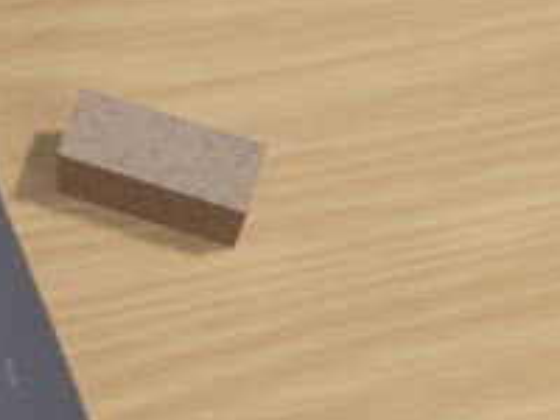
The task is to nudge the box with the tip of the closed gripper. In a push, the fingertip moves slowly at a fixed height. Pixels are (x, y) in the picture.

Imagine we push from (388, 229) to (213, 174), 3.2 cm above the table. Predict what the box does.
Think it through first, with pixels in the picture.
In the picture, it goes mostly left.
The center of mass is at (159, 169). Projected to the push's height, it's at (161, 157).
The push's line passes through the center of mass.
Pushing left, through the center of mass, slides it with almost no turn.
Answer: It slides along with almost no turn.
